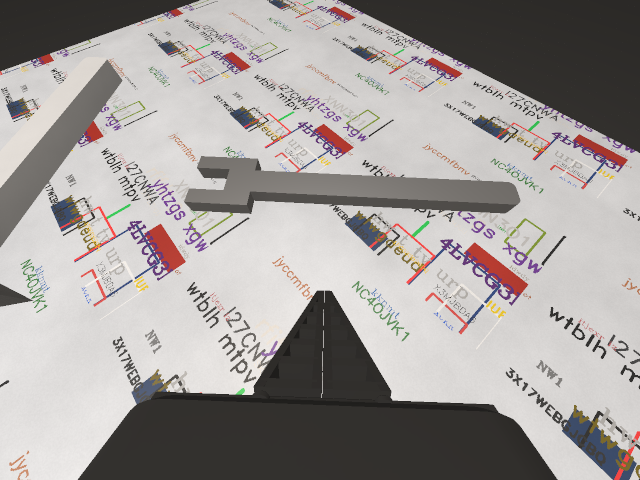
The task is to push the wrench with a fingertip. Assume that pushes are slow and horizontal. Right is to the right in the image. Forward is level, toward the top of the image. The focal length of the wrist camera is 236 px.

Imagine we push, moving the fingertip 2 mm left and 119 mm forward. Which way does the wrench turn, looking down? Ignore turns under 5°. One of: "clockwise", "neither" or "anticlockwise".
clockwise

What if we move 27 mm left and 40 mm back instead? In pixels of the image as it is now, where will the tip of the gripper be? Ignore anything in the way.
(270, 379)

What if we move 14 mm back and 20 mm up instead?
(324, 321)
